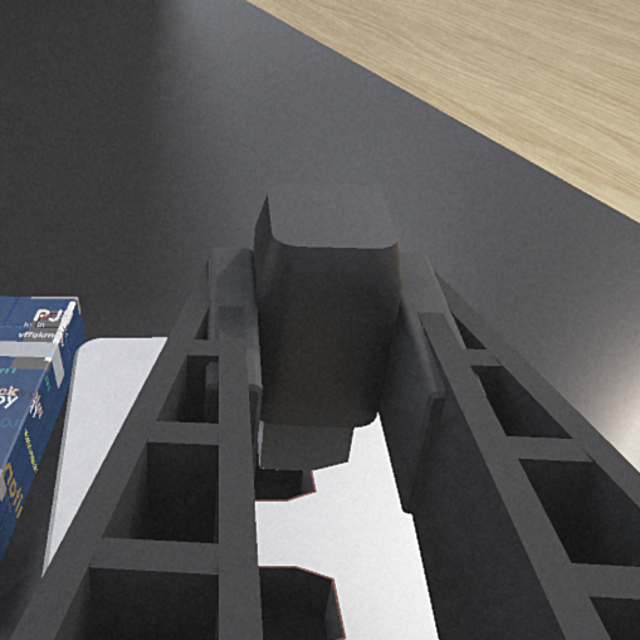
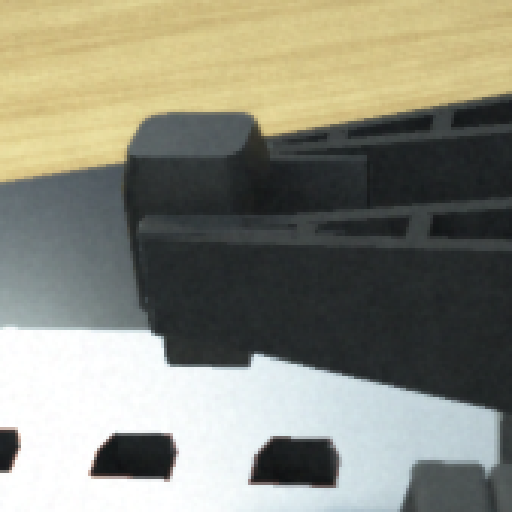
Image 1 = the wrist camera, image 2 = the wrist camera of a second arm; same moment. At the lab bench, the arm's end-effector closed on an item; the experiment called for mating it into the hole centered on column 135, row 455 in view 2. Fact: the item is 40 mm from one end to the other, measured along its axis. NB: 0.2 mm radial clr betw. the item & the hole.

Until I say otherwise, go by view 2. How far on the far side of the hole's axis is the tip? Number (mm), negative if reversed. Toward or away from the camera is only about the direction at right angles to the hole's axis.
-3.7
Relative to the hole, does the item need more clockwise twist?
No.
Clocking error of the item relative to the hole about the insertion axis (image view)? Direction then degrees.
CW 3 deg
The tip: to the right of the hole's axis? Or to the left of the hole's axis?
right
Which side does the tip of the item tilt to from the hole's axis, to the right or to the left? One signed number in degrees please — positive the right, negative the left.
1
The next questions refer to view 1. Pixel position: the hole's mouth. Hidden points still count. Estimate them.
[273, 469]
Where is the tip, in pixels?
[300, 438]
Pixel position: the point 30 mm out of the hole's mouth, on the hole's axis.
[287, 347]
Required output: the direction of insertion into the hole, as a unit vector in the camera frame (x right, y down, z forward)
[0.02, 0.81, 0.59]
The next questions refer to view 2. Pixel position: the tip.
[215, 346]
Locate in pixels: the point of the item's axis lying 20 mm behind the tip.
[204, 245]
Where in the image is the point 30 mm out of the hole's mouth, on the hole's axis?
[116, 321]
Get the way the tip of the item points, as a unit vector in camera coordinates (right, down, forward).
[0.11, 0.72, 0.68]
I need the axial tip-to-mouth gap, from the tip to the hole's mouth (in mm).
24.9
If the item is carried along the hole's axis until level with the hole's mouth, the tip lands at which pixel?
[224, 457]
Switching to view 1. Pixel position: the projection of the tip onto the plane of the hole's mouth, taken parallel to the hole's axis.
[287, 540]
